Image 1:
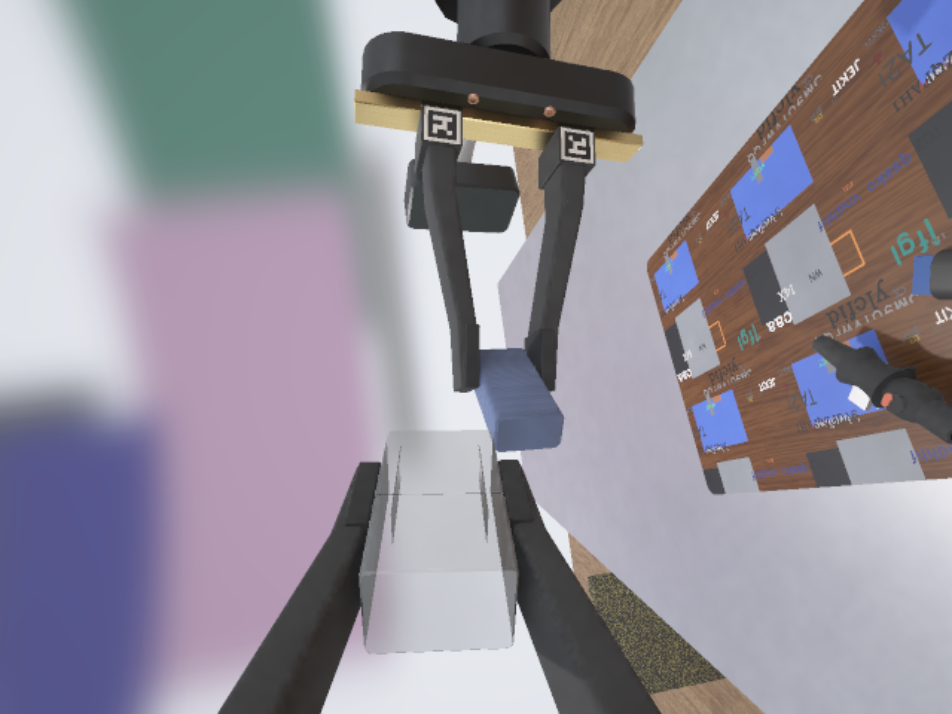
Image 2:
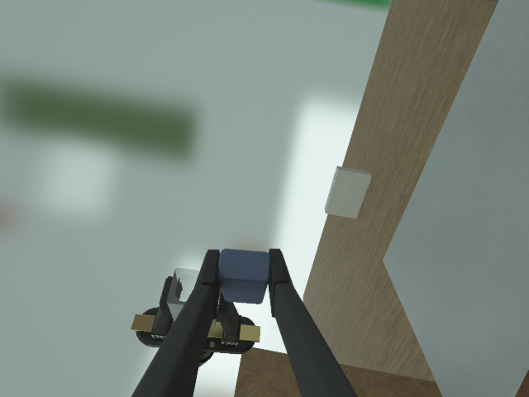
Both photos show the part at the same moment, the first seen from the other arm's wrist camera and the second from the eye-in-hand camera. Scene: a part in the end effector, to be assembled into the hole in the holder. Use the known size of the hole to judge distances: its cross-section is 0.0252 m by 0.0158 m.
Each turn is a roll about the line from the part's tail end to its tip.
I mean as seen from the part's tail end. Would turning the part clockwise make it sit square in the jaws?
no
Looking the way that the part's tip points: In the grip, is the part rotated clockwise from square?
yes
